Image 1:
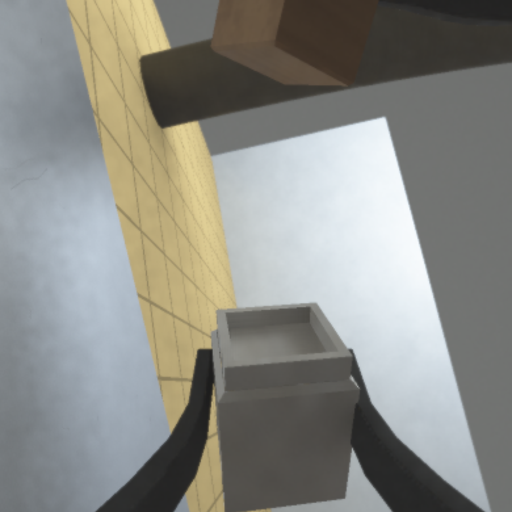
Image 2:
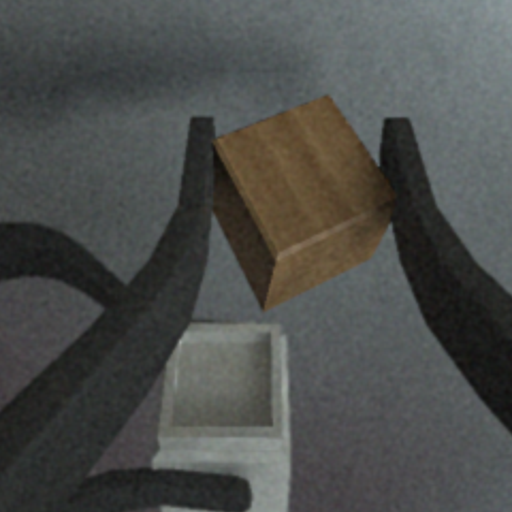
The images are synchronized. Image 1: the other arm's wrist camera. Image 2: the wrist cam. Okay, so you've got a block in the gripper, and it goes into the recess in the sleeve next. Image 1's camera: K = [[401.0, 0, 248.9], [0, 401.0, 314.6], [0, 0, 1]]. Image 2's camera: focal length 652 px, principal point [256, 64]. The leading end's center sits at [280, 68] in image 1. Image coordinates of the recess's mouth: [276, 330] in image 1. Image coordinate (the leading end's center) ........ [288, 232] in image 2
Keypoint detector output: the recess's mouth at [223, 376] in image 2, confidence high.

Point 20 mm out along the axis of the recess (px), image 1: [278, 231]
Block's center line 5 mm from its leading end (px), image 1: [288, 35]
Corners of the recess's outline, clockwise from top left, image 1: [225, 312], [310, 306], [338, 351], [234, 360]
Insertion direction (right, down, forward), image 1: [0.02, 0.89, 0.45]
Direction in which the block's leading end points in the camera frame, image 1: [-0.25, 0.91, 0.34]
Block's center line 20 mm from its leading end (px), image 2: [305, 168]
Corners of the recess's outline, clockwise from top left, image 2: [179, 331], [271, 332], [272, 427], [169, 426]
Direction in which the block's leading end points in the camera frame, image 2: [-0.07, 0.62, 0.78]
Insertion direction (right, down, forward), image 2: [0.00, 0.81, 0.59]
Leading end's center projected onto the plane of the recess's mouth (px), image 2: [281, 387]
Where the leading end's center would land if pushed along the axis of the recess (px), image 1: [276, 305]

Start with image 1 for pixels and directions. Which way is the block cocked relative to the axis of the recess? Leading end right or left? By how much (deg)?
Left, 15°

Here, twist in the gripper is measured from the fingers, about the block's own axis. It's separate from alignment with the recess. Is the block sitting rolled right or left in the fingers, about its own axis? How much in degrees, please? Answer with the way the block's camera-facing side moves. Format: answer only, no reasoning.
Right, 27°

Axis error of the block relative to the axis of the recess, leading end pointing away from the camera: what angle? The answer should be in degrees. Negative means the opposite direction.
-8

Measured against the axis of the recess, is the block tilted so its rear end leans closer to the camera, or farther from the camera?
Farther

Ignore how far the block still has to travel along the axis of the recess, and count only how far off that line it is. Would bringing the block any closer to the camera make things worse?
No

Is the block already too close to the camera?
No

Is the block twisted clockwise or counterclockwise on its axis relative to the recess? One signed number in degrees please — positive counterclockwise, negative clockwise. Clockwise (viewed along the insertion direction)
28

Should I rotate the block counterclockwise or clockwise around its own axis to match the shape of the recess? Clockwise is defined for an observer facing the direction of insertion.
Clockwise
